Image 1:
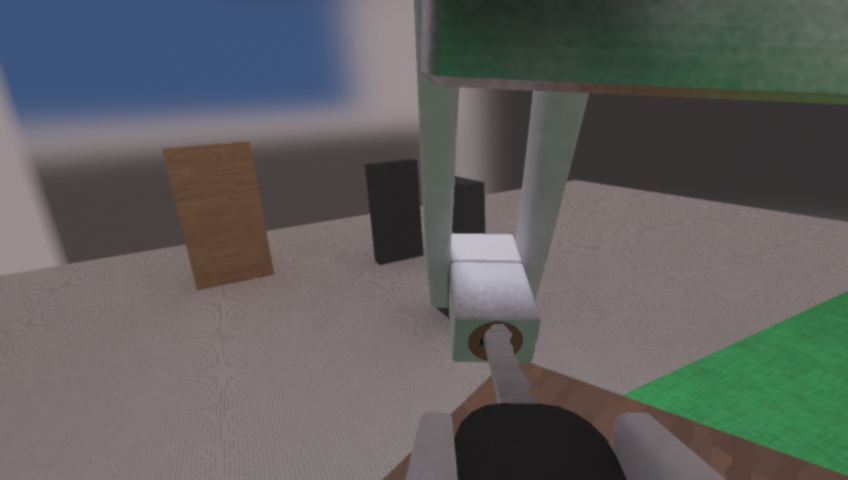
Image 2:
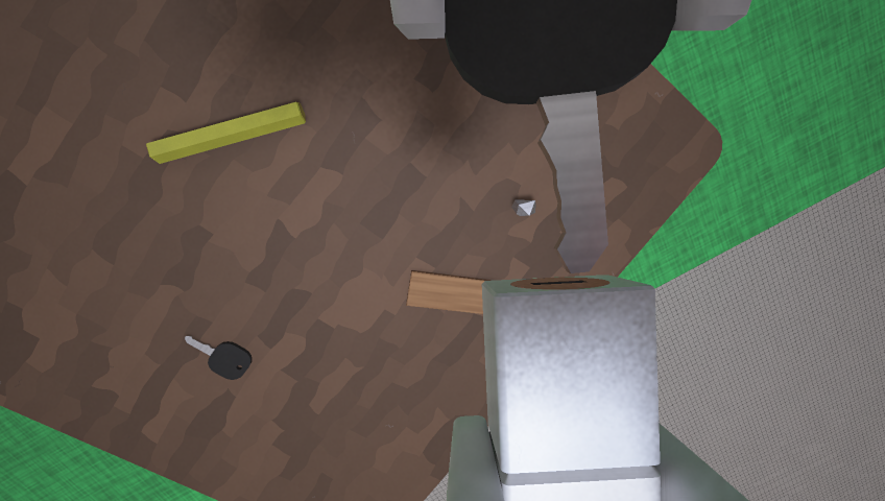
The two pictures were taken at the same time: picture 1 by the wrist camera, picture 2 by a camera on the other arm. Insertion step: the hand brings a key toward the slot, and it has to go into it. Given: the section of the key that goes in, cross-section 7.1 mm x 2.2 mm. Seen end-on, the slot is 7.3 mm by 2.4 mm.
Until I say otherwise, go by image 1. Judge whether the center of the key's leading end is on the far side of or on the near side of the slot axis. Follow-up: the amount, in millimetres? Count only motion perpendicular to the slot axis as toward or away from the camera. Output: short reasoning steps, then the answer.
Image 1: leading end at (497, 327), slot at (495, 342)
Image 2: leading end at (577, 271), slot at (558, 282)
Let g be the gap along the axis, d the offset away from image 1's camera, and s the offset to the right in image 1
s ≈ 1.1 mm
In image 1 it looks -3.0 mm out along the axis: 0.73 g + 0.69 d - 0.01 s = -3.0
In image 2 it looks 1.3 mm out along the axis: 0.99 g + 0.11 d - 0.06 s = 1.3
Solving: g = 2.1 mm, d = -6.6 mm
Final answer: 6.6 mm to the near side

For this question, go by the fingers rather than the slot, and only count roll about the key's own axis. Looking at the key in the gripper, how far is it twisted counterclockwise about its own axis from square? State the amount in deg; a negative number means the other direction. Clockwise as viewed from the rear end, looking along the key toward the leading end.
-5

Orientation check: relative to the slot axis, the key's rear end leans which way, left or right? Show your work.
Leading end at (497, 327)
30 mm back along its center line: (533, 458)
If it were straight, that would be at (523, 458)
The difference has a component of 9.6 px right
At about 6.25 px/mm, that's 9.6 / 6.25 = 1.5 mm
Its rear end leans asin(1.5 / 30) = 3° that way, so its leading end points left
Final answer: right

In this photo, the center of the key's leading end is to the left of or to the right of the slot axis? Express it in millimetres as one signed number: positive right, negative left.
1.1

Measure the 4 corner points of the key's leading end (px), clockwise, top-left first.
(493, 323), (503, 324), (501, 331), (492, 331)

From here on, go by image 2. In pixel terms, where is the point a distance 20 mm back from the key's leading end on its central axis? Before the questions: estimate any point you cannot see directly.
(563, 104)

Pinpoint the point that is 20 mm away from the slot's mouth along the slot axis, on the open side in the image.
(553, 135)

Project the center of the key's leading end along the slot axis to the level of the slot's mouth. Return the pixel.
(578, 289)

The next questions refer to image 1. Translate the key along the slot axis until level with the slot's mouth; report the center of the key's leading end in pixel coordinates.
(496, 321)

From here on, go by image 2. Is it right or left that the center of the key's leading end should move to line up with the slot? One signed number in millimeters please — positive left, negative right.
2.4
